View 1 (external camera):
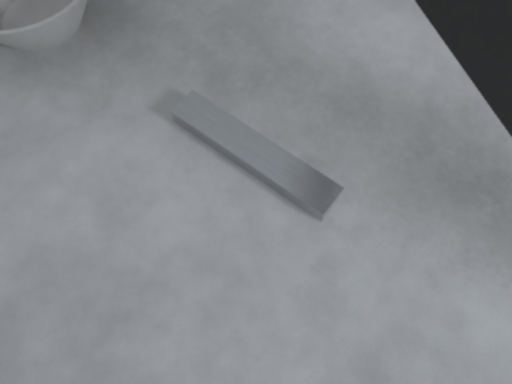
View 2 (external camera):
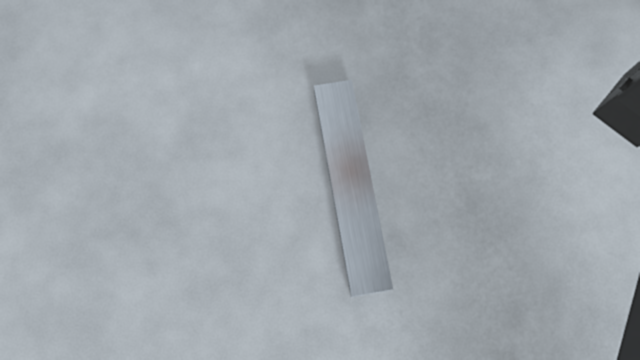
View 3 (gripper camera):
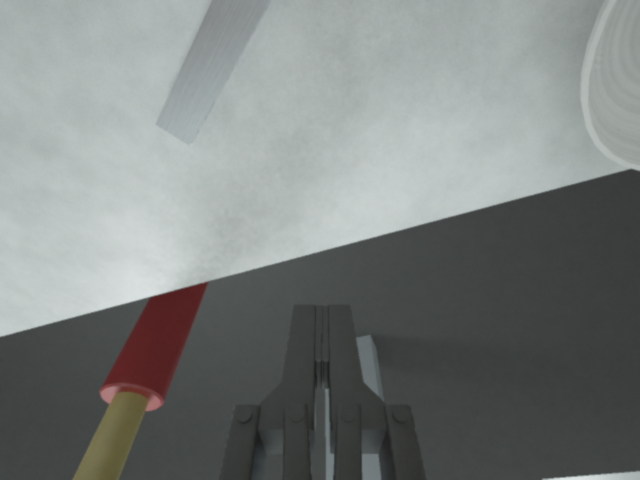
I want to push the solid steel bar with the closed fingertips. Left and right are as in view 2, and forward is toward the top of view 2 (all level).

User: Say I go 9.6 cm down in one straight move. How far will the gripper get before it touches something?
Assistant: All the way
